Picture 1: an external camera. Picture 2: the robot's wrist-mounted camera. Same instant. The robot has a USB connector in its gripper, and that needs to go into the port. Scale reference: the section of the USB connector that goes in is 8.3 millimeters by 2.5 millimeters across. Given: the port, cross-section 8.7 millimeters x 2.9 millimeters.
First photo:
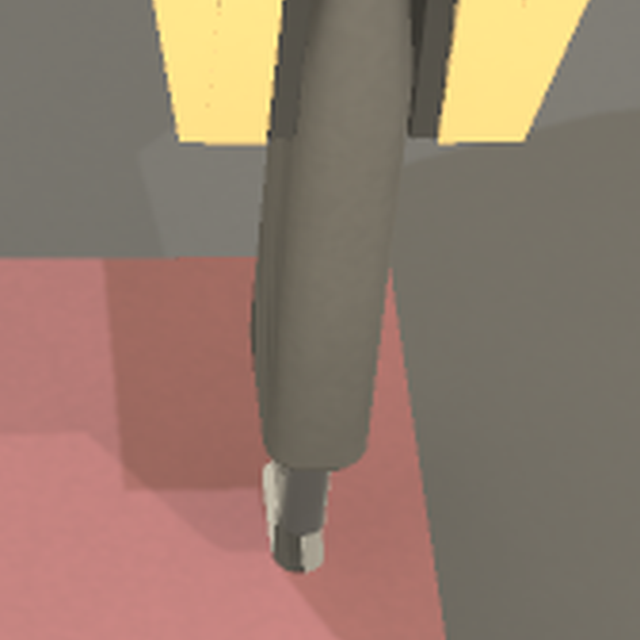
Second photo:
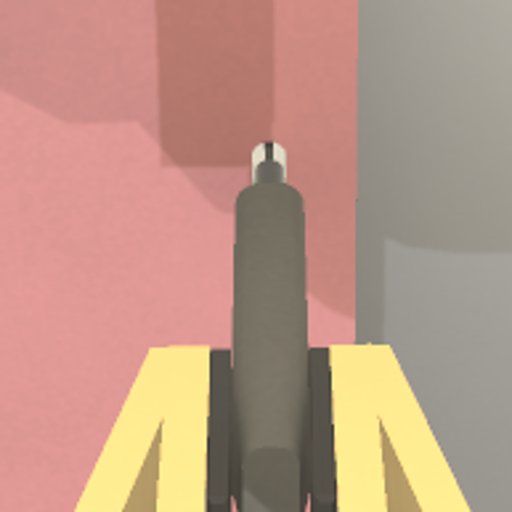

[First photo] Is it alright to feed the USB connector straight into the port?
Yes. It's lined up and straight, so push it straight in.
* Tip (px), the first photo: (297, 483)
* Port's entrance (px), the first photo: (293, 514)
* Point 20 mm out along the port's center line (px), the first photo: (323, 249)
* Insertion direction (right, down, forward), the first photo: [-0.07, 0.68, 0.73]
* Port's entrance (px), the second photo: (269, 186)
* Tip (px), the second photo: (269, 200)
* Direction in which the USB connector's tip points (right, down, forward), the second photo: [-0.01, -0.42, 0.91]
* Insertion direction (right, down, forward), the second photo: [-0.01, -0.42, 0.91]
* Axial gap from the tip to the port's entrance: 2.4 mm
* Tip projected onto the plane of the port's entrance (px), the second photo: (269, 185)
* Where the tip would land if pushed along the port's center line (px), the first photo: (293, 514)
